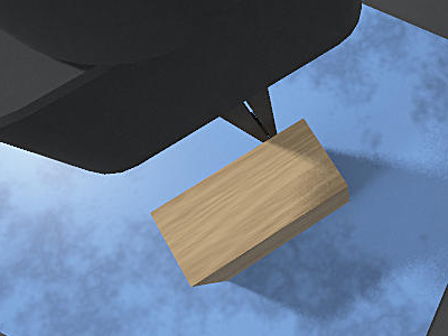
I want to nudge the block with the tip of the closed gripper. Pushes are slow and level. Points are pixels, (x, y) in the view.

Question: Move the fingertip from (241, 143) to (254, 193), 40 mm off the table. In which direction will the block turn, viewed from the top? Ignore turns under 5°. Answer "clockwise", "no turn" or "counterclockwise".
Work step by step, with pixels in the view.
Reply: In the view, it goes mostly down.
The center of mass is at (262, 206).
The push's line passes through the center of mass.
Pushing down, through the center of mass, slides it with almost no turn.
Answer: no turn
